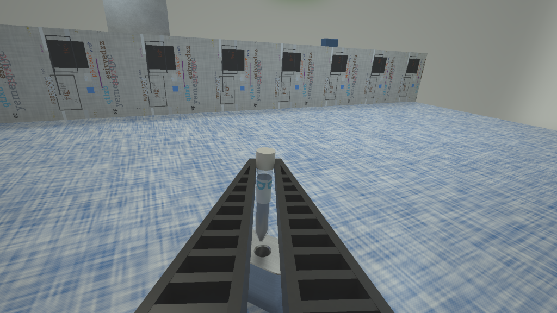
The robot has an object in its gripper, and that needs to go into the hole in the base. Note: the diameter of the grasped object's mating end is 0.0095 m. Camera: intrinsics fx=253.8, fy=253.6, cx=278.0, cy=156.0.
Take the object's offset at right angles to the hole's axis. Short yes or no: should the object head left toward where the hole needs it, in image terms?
No

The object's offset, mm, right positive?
-1 mm

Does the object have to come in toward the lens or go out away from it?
in

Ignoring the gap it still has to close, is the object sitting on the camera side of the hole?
No

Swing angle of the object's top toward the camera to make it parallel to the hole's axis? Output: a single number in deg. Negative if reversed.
0

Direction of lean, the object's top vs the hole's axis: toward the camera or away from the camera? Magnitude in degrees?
0°
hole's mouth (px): [262, 250]
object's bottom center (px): [260, 241]
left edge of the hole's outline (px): [255, 250]
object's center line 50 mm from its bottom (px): [264, 176]
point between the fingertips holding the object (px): [265, 163]
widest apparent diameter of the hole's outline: 15 px
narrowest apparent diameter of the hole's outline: 11 px
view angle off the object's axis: 50°
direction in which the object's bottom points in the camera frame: [-0.07, 0.93, 0.37]
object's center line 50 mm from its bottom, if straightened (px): [262, 176]
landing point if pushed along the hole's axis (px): [260, 243]
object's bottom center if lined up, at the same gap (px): [262, 248]
